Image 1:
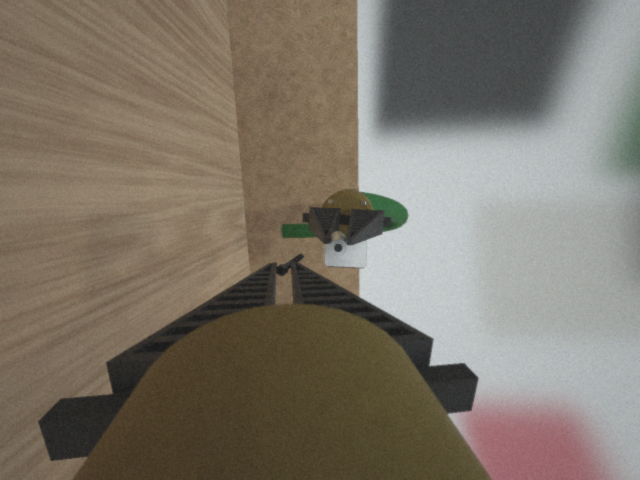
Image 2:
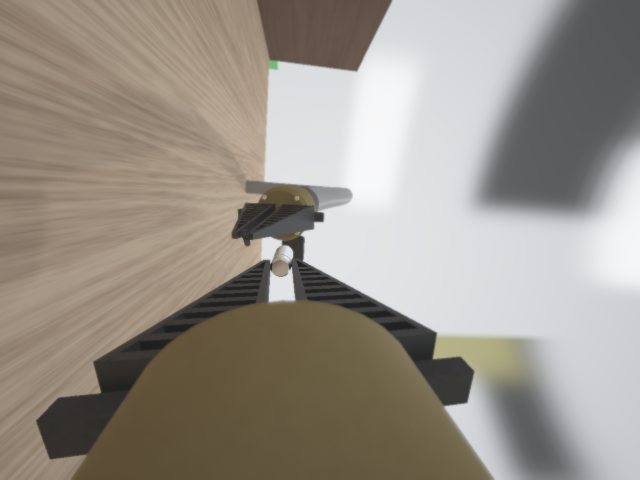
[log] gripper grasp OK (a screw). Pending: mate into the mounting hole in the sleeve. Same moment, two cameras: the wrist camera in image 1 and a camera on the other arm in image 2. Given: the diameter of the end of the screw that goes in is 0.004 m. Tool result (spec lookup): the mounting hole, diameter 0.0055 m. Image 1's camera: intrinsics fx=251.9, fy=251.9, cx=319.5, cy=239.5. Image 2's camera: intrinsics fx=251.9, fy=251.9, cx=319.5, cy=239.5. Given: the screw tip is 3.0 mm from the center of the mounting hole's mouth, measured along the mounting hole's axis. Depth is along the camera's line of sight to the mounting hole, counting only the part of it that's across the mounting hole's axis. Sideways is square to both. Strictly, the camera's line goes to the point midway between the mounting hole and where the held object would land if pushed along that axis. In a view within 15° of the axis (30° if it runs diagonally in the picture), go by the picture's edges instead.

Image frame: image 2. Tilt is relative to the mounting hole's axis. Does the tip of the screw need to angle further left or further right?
Further left
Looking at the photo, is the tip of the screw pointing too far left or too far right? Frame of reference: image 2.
It's pointing too far right.
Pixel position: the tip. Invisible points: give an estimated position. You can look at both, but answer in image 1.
(301, 256)
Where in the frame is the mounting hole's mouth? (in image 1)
(338, 247)
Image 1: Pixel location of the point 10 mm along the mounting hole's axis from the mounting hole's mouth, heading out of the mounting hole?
(338, 252)
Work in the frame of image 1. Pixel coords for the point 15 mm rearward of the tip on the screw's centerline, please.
(290, 264)
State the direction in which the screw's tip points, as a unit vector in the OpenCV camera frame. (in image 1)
[0.35, -0.23, 0.91]
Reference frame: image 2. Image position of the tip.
(247, 243)
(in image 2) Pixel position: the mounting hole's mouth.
(284, 253)
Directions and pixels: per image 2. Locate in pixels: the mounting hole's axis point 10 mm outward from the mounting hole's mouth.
(285, 249)
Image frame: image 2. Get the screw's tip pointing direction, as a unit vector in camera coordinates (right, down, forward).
[0.34, 0.26, -0.90]
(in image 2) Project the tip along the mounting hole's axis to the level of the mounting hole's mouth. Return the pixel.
(246, 245)
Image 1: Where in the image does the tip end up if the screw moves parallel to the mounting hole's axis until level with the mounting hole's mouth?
(301, 255)
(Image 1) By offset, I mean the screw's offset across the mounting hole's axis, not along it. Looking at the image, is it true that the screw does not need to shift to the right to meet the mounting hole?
No
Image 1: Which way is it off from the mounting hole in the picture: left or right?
Left
